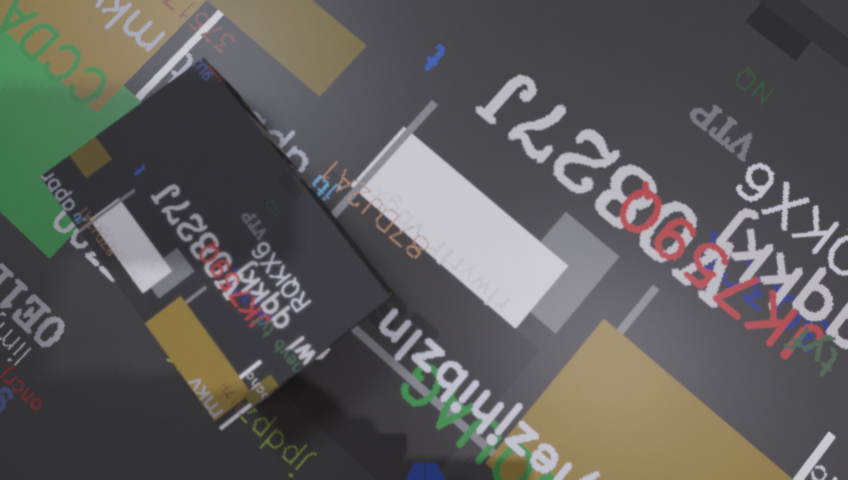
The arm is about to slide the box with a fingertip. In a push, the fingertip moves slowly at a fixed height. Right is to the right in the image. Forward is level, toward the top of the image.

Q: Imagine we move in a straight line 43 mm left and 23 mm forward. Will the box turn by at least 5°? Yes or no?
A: Yes

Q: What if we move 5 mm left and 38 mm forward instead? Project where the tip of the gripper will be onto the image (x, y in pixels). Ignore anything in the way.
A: (406, 311)
